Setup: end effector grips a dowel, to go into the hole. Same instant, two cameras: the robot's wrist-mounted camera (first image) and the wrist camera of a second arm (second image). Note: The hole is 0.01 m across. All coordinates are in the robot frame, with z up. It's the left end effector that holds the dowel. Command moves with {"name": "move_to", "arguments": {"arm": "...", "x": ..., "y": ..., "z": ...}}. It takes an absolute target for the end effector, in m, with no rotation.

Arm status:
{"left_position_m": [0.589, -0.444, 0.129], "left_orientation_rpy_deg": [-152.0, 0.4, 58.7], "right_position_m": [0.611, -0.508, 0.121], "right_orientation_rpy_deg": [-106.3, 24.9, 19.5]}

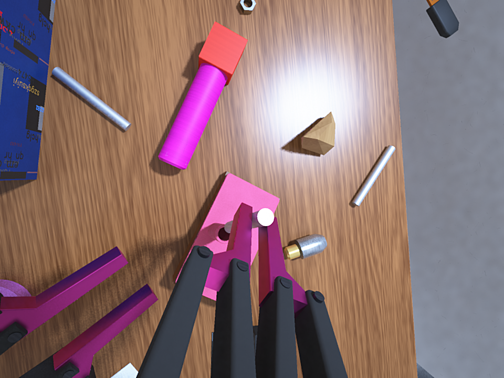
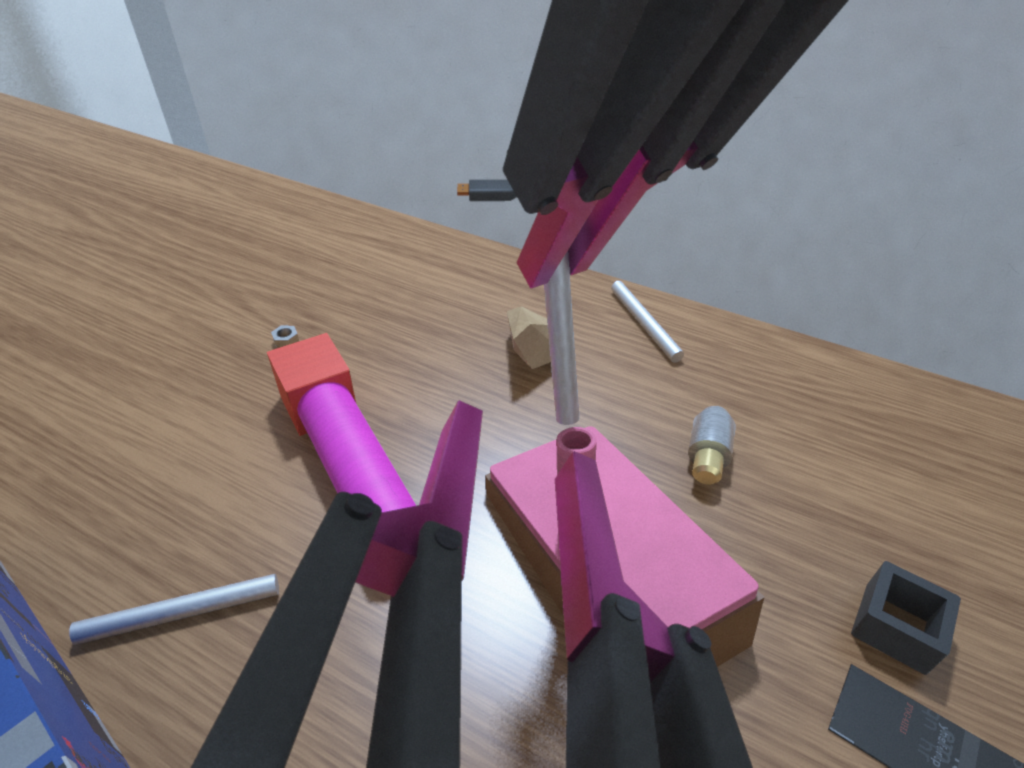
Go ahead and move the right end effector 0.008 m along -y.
{"name": "move_to", "arguments": {"arm": "right", "x": 0.611, "y": -0.516, "z": 0.121}}
